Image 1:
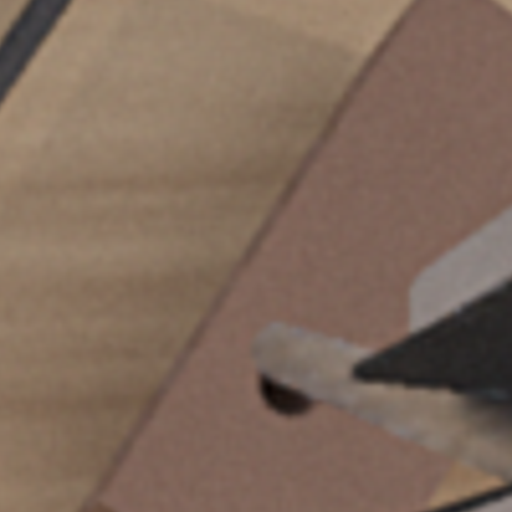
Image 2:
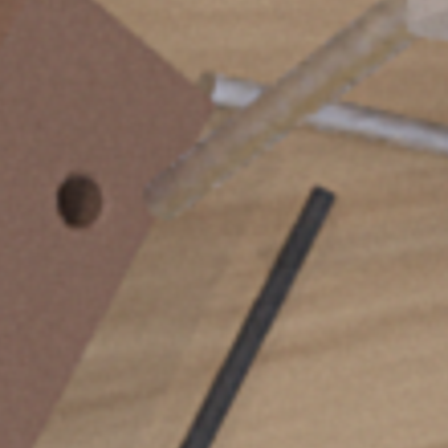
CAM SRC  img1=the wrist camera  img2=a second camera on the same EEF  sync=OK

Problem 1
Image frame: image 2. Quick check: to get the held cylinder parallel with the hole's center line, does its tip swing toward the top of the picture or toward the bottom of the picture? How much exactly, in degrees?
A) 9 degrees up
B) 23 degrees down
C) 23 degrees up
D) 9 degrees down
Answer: C

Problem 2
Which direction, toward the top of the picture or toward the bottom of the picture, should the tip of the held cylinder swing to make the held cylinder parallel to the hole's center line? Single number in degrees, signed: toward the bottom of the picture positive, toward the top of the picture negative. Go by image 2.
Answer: -23

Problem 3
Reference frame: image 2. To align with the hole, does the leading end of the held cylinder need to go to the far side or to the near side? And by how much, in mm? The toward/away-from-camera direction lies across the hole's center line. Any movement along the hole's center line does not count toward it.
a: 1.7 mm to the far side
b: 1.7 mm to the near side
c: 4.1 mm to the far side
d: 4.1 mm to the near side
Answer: d

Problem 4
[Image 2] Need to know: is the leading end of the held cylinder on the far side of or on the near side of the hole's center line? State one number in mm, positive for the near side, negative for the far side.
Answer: -4.1

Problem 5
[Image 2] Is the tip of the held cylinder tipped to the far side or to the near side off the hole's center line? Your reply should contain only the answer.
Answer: Near side

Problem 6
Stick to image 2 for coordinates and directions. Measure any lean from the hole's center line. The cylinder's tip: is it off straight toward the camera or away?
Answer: Toward, by 3°.
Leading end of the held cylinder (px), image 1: (277, 350)
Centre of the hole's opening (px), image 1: (290, 382)
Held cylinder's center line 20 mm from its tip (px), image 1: (355, 380)
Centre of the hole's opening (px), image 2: (82, 201)
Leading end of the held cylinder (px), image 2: (161, 199)
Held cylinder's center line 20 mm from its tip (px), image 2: (286, 104)
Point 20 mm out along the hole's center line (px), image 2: (196, 196)
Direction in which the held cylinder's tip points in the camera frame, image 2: [-0.49, 0.39, 0.78]
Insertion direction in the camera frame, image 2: [-0.50, 0.00, 0.86]
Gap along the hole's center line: 8.4 mm
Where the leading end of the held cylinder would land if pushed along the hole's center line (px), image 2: (116, 201)
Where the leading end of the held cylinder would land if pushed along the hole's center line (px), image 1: (245, 380)

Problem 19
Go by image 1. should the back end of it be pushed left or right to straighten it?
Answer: right

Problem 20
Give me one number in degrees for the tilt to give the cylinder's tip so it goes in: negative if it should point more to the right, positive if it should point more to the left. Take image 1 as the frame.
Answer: +2°
